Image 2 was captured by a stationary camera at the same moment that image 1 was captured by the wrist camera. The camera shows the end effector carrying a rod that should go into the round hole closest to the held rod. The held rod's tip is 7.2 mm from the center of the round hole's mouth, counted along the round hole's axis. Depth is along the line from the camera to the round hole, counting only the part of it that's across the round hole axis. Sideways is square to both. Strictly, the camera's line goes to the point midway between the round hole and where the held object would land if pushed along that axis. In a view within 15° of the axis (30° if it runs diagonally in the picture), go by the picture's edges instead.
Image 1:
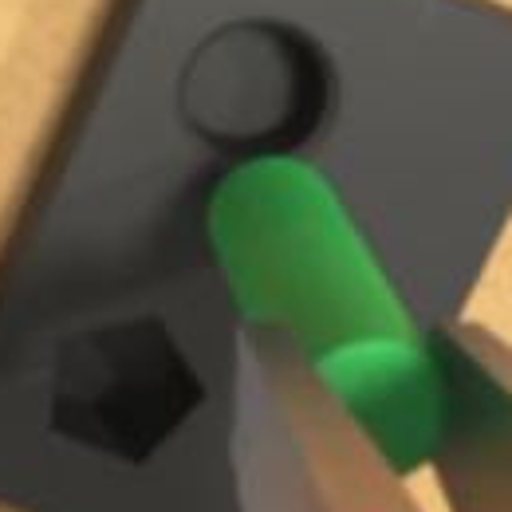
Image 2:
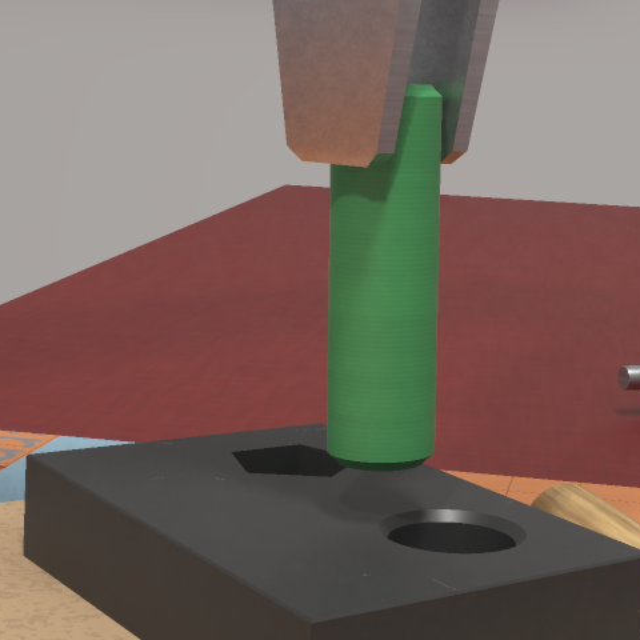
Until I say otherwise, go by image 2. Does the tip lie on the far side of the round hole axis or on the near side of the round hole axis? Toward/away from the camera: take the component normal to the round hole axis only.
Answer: far side
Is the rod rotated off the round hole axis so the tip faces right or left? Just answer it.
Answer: right
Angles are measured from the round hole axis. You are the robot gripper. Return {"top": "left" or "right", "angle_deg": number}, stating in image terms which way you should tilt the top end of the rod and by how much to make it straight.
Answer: {"top": "right", "angle_deg": 2}
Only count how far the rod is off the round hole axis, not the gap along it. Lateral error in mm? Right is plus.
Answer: -9.8 mm
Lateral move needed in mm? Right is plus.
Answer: 9.8 mm
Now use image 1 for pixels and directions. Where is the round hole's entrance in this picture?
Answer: [258, 98]
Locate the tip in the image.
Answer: [269, 212]
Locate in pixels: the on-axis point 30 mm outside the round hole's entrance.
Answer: [311, 183]
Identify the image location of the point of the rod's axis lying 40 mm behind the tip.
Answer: [351, 374]
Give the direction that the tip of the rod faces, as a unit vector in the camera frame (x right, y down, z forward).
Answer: [-0.01, -0.23, 0.97]
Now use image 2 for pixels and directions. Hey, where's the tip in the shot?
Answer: [380, 460]
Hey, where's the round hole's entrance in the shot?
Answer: [452, 530]
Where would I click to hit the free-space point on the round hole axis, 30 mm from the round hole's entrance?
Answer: [466, 299]
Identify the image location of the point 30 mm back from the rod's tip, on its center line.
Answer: [384, 233]
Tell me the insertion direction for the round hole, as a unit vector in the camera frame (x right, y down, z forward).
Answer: [-0.06, 0.99, 0.11]
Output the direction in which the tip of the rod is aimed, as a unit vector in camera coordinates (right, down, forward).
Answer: [-0.02, 0.99, 0.10]
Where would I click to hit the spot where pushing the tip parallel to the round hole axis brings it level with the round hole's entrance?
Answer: [377, 514]
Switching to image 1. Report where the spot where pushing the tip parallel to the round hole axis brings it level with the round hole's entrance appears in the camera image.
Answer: [257, 191]
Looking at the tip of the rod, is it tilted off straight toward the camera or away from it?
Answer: Toward
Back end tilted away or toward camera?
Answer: away
